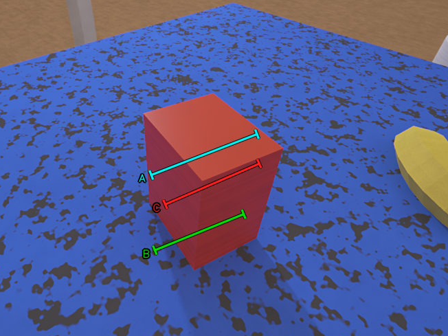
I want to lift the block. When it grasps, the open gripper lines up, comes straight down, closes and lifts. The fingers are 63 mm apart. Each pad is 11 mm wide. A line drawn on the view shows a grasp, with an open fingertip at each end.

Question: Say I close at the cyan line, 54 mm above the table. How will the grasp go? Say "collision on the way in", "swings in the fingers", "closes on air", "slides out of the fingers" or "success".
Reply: success
